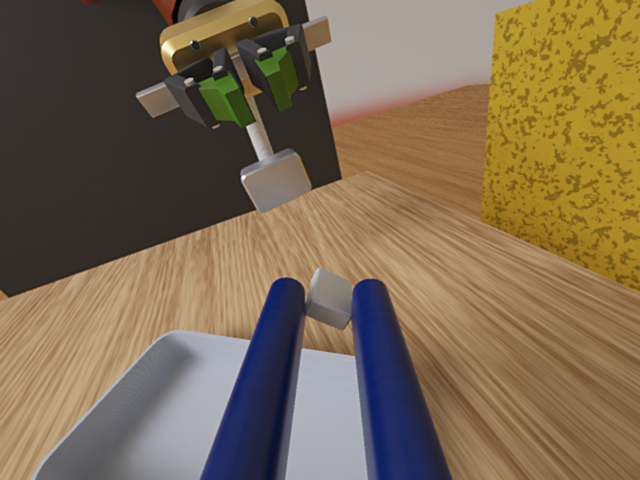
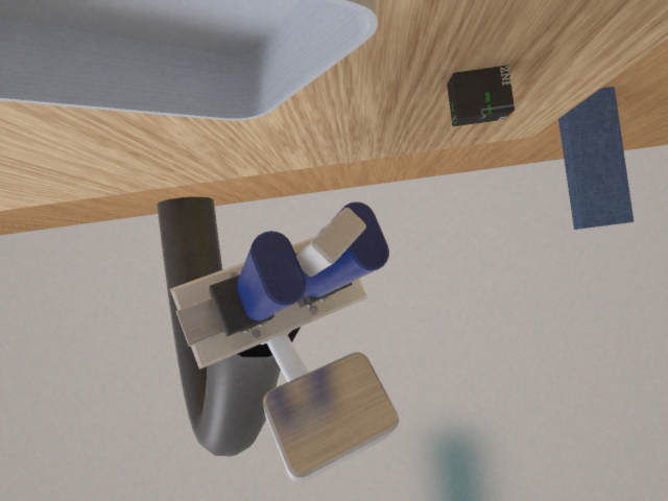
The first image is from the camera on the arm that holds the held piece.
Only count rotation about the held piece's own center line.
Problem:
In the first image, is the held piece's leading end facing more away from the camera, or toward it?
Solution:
away
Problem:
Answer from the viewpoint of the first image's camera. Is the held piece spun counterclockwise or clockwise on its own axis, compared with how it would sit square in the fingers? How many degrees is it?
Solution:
25° clockwise
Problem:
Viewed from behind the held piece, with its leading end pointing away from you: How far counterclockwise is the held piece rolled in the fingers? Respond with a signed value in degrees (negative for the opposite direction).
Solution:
-25
